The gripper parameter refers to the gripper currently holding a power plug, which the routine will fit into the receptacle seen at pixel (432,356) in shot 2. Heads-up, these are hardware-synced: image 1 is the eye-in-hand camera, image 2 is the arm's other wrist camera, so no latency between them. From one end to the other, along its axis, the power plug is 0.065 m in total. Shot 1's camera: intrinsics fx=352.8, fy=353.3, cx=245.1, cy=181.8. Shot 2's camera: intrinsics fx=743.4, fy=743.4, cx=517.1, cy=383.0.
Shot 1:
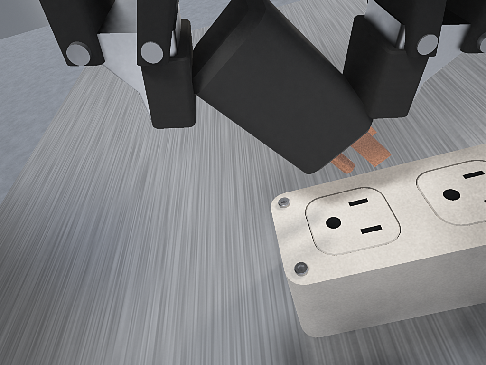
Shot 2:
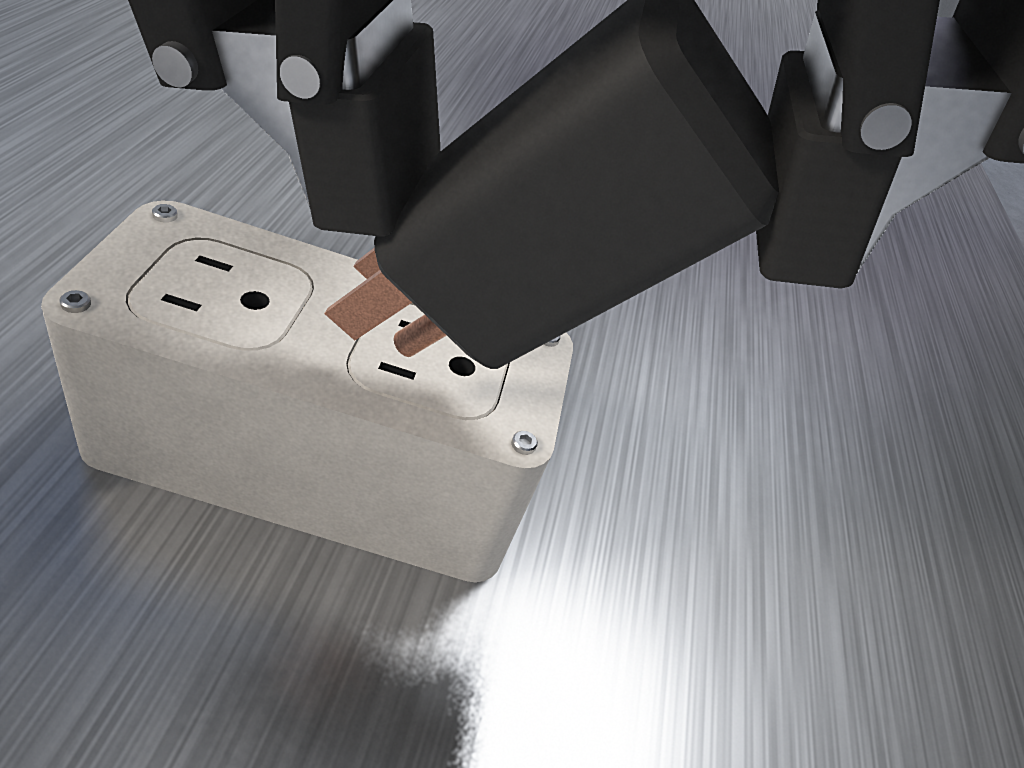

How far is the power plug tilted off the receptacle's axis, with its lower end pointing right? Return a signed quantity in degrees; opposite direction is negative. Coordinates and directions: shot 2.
-33
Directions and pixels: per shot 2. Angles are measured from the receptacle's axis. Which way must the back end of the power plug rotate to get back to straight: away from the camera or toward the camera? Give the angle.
Away from the camera, 7°
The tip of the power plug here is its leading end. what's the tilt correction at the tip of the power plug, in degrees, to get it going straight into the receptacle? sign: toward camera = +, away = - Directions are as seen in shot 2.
+7°
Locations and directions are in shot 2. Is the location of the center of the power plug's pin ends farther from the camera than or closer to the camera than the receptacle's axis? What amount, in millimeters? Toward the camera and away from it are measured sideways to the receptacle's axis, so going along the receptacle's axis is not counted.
Closer, 10.6 mm
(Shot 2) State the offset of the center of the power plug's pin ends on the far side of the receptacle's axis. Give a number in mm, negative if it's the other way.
-10.6
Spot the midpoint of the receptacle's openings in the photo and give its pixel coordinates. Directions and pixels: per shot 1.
(350, 218)
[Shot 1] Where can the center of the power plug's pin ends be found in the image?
(363, 158)
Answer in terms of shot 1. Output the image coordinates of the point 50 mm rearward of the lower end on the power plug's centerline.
(258, 68)
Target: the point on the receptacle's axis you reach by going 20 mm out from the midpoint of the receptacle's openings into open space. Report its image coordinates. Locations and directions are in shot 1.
(347, 178)
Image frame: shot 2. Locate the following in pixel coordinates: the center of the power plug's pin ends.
(377, 321)
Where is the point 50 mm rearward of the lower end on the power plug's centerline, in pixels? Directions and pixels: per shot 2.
(626, 155)
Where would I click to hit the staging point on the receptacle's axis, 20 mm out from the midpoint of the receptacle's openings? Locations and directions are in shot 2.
(452, 275)
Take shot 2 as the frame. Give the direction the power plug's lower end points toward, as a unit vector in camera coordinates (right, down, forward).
[-0.74, 0.37, 0.56]
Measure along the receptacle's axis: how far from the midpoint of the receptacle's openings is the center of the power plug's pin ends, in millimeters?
15.5 mm
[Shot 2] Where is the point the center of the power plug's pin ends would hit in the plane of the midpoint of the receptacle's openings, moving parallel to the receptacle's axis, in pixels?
(366, 385)
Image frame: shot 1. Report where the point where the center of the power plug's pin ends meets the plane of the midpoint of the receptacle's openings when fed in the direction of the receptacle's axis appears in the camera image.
(363, 188)
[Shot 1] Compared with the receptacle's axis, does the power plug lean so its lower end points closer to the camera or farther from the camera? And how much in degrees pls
Farther, 10°
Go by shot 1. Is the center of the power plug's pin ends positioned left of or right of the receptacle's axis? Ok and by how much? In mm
Right, 5.0 mm
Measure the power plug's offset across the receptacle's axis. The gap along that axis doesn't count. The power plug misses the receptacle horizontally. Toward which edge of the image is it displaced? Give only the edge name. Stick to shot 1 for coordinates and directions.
right
